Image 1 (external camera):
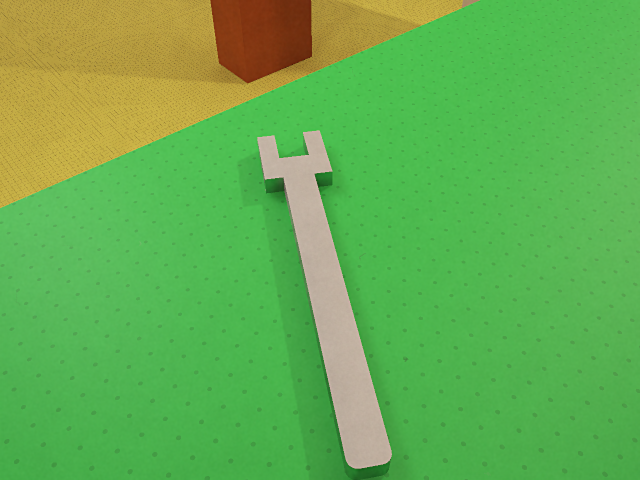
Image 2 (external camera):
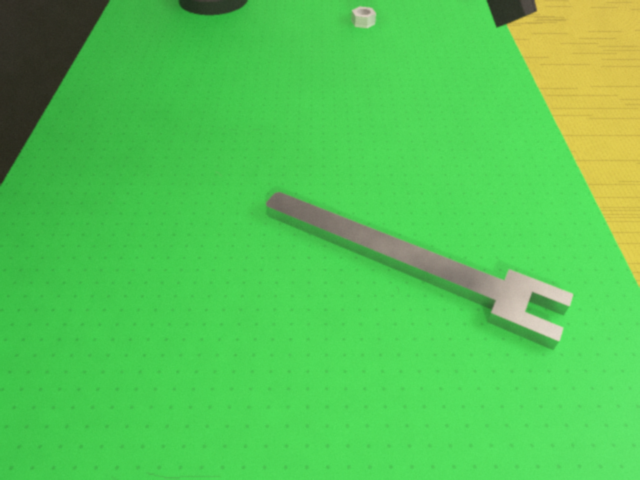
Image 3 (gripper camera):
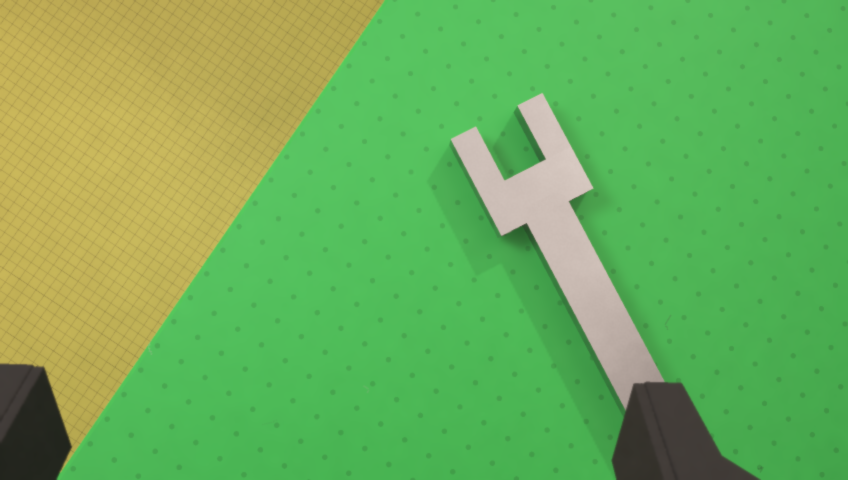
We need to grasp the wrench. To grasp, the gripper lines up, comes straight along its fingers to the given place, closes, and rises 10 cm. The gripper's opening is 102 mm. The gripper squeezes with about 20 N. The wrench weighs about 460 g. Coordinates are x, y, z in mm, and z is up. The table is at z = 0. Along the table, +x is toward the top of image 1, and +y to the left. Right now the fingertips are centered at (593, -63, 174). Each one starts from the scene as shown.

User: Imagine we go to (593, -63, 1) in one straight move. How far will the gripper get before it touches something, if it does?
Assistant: About 168 mm

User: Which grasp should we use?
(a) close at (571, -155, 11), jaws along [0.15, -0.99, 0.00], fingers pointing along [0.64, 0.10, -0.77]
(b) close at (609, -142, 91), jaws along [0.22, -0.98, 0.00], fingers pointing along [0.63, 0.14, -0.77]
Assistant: (a)

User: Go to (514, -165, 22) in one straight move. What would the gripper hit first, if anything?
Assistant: Nothing
